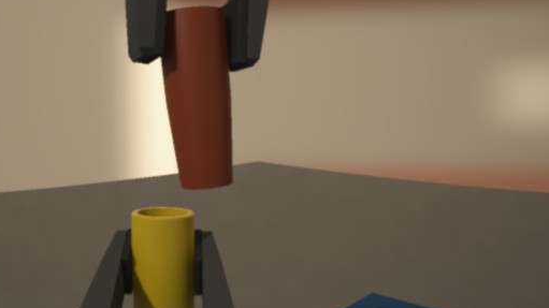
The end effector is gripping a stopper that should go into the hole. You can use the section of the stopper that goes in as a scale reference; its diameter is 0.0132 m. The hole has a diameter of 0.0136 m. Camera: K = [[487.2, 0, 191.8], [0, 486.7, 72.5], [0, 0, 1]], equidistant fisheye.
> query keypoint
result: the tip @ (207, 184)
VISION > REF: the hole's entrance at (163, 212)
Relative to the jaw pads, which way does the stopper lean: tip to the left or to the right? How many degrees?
right, 9 degrees

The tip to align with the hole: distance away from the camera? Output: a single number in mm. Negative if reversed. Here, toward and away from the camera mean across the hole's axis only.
29

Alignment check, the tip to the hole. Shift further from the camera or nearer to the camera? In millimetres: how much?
further, 29 mm

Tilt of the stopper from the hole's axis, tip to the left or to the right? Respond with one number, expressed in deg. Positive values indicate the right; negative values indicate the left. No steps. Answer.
6

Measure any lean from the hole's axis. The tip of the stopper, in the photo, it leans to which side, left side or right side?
right
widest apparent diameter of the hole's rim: 52 px
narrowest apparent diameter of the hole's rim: 9 px
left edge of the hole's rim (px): (137, 211)
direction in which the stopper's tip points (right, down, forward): [0.10, 0.99, -0.08]
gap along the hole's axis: 11 mm
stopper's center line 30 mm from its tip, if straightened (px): (206, 37)
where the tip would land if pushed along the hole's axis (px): (206, 236)
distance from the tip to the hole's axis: 30 mm
